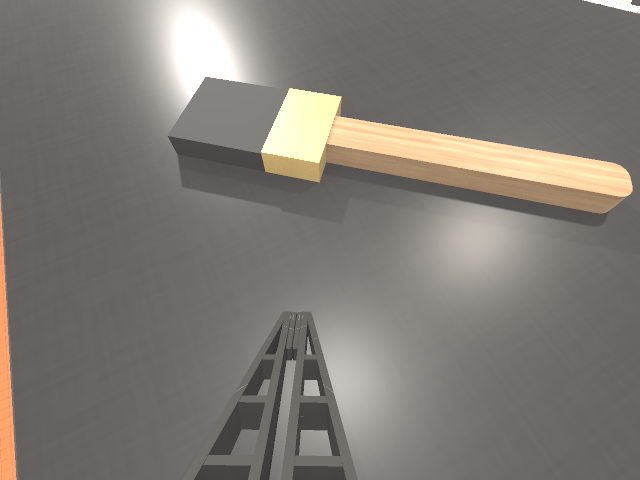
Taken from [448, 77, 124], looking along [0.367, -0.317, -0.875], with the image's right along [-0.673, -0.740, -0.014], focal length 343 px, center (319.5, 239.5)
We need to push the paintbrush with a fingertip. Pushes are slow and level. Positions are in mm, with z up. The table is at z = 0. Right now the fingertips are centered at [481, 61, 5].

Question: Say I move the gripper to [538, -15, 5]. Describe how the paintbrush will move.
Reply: It slides, and turns clockwise by about 15° (seen from above).
